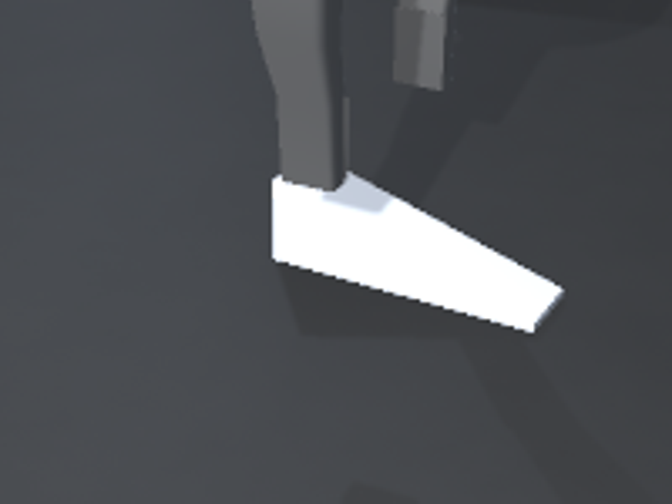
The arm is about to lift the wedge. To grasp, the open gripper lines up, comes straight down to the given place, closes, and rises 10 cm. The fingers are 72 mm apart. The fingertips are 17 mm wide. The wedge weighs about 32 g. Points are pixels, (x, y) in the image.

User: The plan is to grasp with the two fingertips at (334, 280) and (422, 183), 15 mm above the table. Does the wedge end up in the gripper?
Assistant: Yes.
